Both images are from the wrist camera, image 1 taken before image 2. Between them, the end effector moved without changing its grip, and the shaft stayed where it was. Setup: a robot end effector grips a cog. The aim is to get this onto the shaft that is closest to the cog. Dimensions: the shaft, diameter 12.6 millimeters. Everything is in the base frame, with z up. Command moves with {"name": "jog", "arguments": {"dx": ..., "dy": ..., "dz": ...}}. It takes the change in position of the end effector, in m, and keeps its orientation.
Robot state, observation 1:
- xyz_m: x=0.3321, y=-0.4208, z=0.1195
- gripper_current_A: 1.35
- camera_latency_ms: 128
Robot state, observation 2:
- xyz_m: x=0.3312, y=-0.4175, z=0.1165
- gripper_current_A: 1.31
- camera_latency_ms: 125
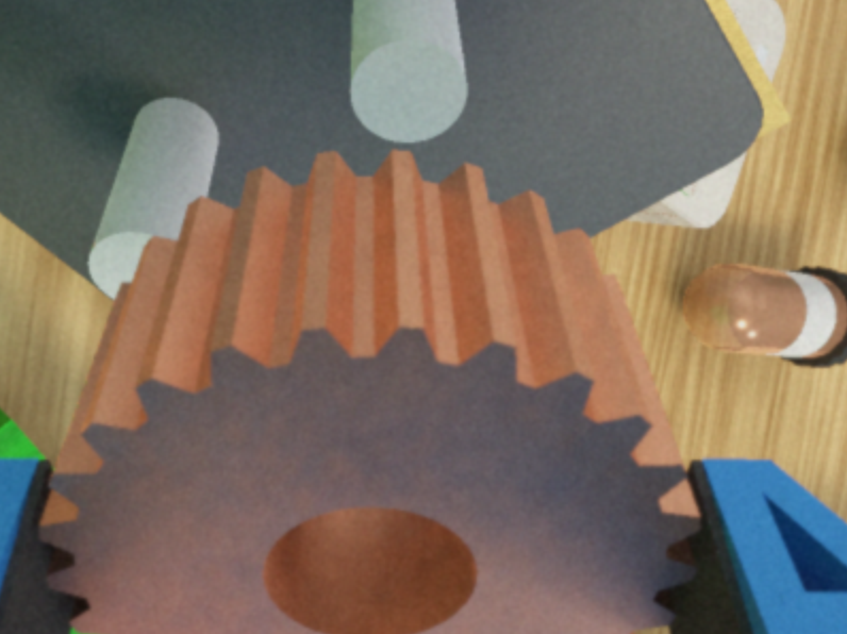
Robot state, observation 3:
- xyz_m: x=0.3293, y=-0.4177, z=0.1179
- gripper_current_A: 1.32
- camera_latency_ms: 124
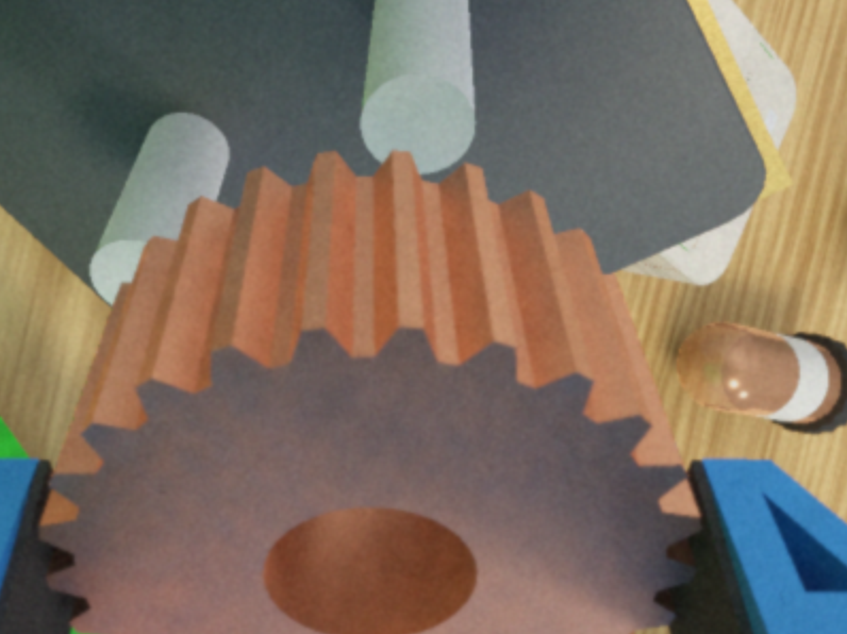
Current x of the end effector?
0.3293 m
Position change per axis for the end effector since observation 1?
x=-0.0028, y=0.0031, z=-0.0016
